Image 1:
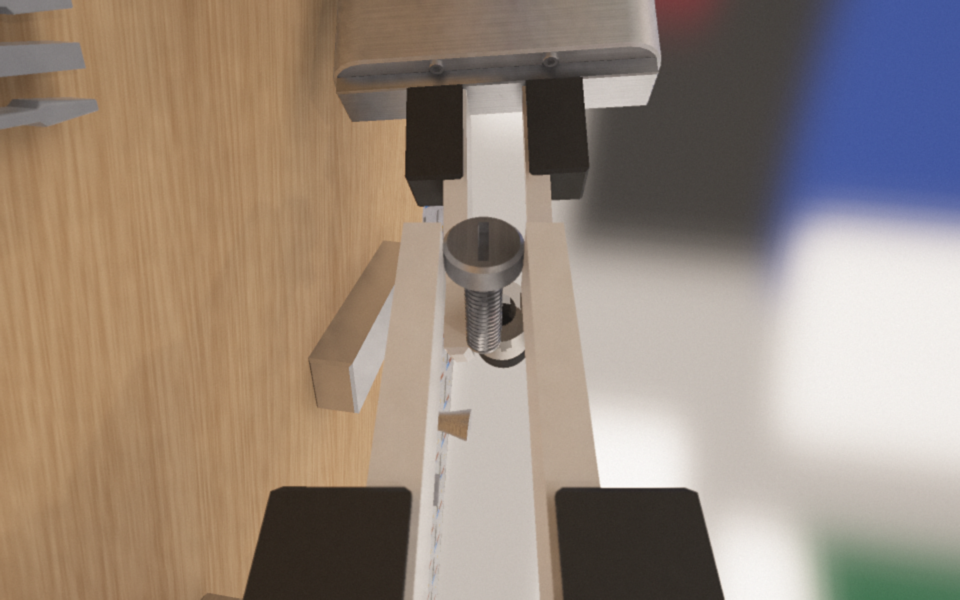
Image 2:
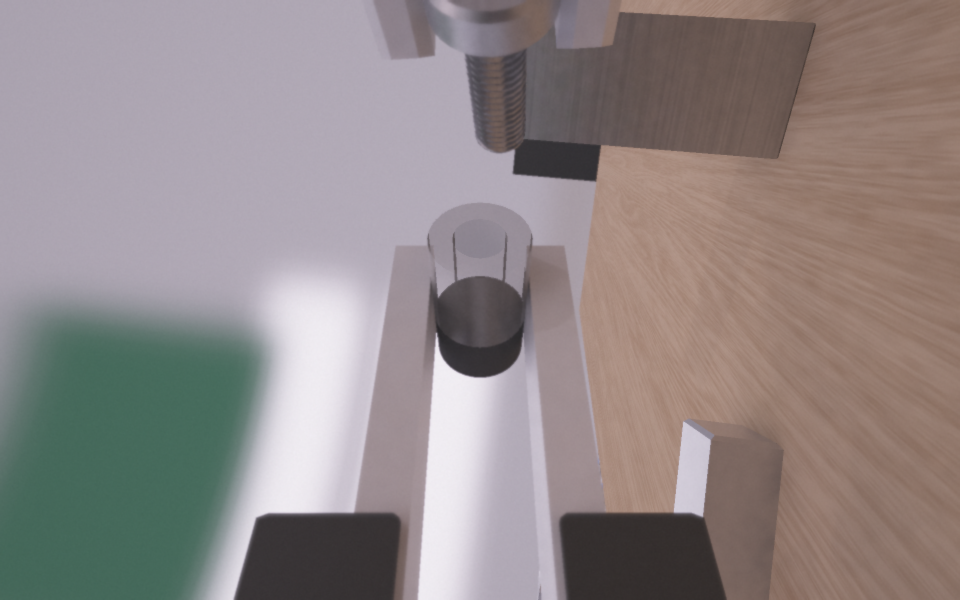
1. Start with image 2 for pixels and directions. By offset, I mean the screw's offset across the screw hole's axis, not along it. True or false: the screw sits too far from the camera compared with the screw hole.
True
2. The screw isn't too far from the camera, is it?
Yes, it is.
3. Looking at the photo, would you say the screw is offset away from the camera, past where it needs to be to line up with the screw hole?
Yes
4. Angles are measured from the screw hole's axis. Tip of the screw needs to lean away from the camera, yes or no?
No
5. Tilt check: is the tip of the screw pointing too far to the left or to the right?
right
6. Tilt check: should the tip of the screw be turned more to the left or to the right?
left
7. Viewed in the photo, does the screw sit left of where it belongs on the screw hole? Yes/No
No
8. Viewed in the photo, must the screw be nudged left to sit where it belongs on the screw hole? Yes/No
Yes
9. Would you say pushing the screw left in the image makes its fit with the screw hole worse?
No
